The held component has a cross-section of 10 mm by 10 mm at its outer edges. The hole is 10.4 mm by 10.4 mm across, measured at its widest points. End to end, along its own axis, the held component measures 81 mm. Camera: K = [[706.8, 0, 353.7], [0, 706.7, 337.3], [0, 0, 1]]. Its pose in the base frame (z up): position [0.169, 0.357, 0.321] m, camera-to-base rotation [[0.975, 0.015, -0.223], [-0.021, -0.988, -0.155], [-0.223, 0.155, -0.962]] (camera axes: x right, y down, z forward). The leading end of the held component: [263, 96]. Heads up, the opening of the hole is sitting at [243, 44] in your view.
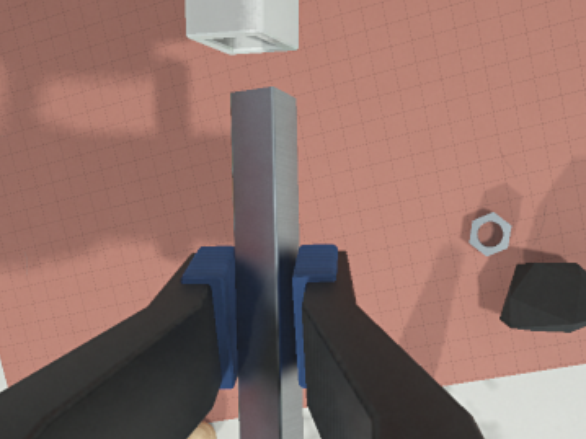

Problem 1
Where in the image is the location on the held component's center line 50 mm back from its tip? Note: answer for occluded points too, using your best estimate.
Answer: [269, 346]

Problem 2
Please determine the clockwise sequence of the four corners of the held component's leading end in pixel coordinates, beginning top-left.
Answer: [228, 92], [273, 86], [297, 99], [255, 105]

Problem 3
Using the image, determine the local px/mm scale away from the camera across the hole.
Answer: 1.1

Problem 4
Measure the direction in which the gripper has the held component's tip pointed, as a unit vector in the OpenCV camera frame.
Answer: [-0.02, -1.00, -0.06]

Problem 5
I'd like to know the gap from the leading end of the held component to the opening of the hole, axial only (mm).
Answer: 9.9 mm

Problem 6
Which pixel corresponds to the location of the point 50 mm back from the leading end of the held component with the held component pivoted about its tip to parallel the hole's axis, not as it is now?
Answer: [264, 343]

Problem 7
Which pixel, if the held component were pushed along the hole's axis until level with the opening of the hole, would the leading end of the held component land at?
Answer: [263, 43]

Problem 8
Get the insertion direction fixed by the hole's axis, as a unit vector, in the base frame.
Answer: [0.05, 1.00, 0.02]

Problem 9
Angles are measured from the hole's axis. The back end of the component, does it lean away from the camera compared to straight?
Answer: No

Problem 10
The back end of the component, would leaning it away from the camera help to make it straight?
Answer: Yes

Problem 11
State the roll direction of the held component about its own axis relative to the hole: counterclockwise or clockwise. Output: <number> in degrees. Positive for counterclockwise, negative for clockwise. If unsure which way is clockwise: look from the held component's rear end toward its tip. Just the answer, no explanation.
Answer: +2

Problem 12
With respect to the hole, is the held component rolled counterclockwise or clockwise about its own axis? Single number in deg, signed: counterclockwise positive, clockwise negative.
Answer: +2

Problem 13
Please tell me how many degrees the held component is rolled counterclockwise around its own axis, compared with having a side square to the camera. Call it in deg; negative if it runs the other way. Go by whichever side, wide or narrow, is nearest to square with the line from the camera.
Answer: +30

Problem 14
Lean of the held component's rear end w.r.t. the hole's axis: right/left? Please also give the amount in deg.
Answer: Right, 1 degree

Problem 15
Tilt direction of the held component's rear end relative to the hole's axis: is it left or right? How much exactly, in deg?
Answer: Right, 1 degree

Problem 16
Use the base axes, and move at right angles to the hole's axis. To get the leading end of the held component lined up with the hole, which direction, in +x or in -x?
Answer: -x

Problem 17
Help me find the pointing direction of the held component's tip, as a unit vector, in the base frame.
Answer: [-0.02, 1.00, -0.09]

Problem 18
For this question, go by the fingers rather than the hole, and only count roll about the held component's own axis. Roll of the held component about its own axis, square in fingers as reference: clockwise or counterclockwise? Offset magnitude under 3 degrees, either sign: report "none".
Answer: Counterclockwise
